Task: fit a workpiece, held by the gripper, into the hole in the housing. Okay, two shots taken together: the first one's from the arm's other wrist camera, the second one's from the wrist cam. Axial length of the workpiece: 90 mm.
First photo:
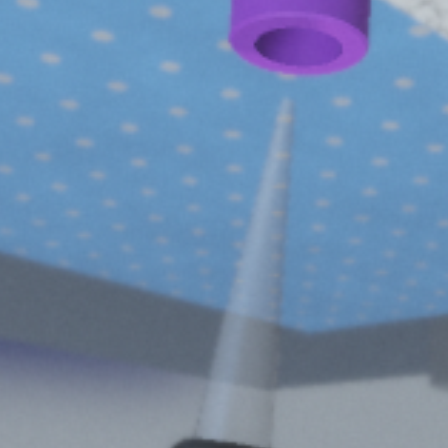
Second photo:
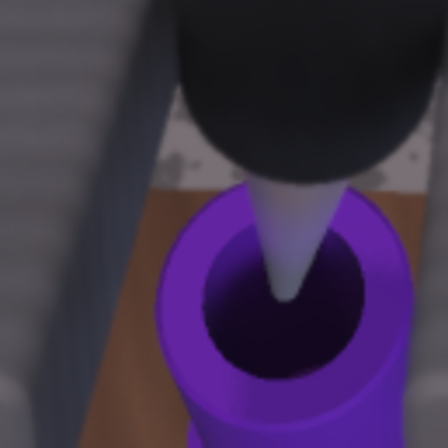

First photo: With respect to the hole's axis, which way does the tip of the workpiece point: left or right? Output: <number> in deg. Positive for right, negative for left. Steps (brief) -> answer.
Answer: Tip at (288, 101)
30 mm back along its center line: (242, 380)
If it were straight, that would be at (273, 383)
The difference has a component of 30.6 px left
At about 10.11 px/mm, that's 30.6 / 10.11 = 3.0 mm
Its back end leans asin(3.0 / 30) = 6° that way, so its tip points right
So: 6

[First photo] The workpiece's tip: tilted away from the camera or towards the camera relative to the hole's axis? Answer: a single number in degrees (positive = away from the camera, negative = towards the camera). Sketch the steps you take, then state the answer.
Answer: If it were straight, the workpiece would be seen about 67° from end-on
It's seen about 68° from end-on
Its back end leans 68 - 67 = 1° away from the camera, so its tip points towards the camera
So: -1

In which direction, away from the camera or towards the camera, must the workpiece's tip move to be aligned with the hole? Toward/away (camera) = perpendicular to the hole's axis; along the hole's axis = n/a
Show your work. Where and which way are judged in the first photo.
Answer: The first photo: tip at (288, 101), hole at (298, 47)
The second photo: tip at (284, 286), hole at (283, 296)
Let g be the gap along the axis, d the offset away from the first photo's camera, and s the offset to the right in the first photo
s ≈ -0.7 mm
In the first photo it looks 5.7 mm out along the axis: 0.9 g + 0.43 d = 5.7
In the second photo it looks 0.5 mm out along the axis: 0.27 g + 0.88 d + 0.39 s = 0.5
Solving: g = 6.9 mm, d = -1.2 mm
So: Away

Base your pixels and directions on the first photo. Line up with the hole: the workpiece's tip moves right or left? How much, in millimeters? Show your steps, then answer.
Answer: Tip at (288, 101), hole at (298, 47)
Gap along the axis ≈ 6.9 mm
Pushed straight in, it lands at (292, 42)
Its miss has a component of 6.9 px left
Scale that way ≈ 9.27 px/mm
Offset = 6.9 / 9.27 = 0.7 mm
So: Right, 0.7 mm
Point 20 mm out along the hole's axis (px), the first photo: (289, 223)
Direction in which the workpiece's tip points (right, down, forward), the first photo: [0.14, -0.96, 0.26]
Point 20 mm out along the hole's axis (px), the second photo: (256, 194)
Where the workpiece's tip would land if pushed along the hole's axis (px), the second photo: (293, 318)
